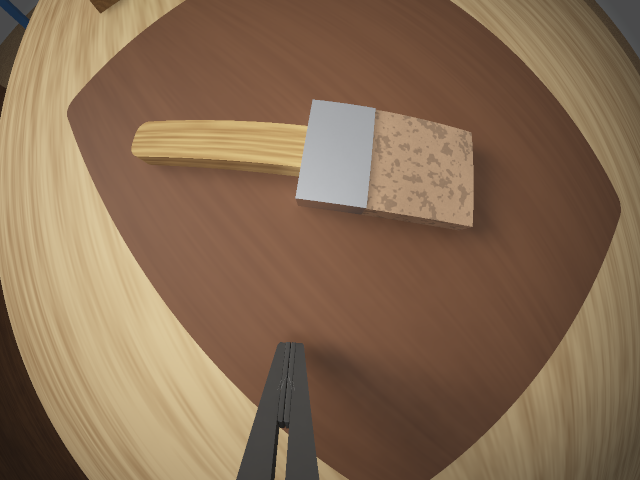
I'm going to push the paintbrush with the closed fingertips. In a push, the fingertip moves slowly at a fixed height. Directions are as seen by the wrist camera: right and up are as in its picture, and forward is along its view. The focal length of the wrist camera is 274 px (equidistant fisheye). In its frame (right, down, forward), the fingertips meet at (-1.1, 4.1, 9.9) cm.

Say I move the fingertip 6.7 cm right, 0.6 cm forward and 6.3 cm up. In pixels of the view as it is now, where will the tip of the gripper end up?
(452, 187)

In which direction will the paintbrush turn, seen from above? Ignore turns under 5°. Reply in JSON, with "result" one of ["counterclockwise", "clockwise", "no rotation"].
{"result": "counterclockwise"}
